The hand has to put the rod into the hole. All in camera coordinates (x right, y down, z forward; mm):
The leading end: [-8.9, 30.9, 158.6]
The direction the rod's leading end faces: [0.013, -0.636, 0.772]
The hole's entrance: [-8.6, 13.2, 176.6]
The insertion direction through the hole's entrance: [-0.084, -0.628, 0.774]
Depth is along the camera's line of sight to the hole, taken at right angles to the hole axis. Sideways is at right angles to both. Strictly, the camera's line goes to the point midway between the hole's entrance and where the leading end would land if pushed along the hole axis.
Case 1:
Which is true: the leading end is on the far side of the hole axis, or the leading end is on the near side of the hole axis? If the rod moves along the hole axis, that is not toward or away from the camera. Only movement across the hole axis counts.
Far side
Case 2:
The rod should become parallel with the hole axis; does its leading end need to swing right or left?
Left
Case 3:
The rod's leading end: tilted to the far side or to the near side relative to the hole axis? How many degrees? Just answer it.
0°
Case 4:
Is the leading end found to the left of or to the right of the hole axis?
Left
